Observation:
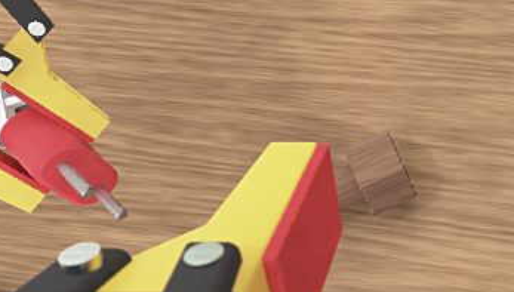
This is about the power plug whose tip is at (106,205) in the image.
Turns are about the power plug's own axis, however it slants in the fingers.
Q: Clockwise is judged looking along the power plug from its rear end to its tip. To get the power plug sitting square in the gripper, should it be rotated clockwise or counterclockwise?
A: clockwise
